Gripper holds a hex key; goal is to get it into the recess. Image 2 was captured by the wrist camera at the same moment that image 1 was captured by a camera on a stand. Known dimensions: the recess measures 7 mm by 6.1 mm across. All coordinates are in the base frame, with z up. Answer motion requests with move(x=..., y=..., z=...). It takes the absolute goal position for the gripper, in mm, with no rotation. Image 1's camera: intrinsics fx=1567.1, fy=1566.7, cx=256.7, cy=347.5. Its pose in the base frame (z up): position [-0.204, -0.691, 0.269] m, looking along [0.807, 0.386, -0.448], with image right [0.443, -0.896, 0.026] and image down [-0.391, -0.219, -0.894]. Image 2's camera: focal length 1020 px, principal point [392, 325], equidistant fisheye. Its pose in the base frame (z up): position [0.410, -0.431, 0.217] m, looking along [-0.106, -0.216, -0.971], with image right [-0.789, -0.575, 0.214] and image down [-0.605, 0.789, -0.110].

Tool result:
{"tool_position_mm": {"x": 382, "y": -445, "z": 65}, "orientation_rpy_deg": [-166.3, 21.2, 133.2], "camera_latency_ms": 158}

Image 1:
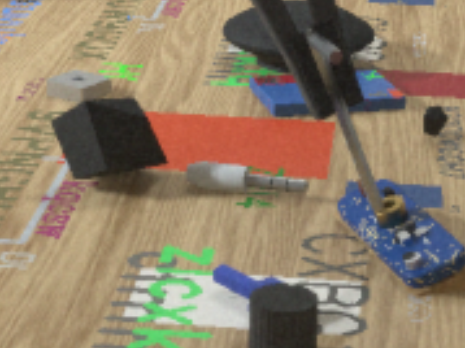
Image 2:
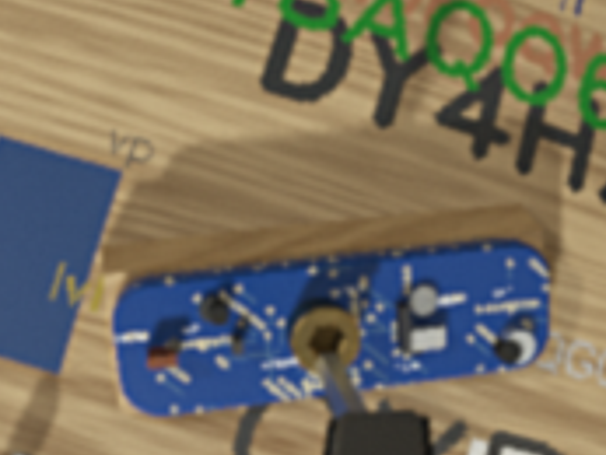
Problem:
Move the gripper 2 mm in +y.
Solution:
move(x=382, y=-443, z=65)
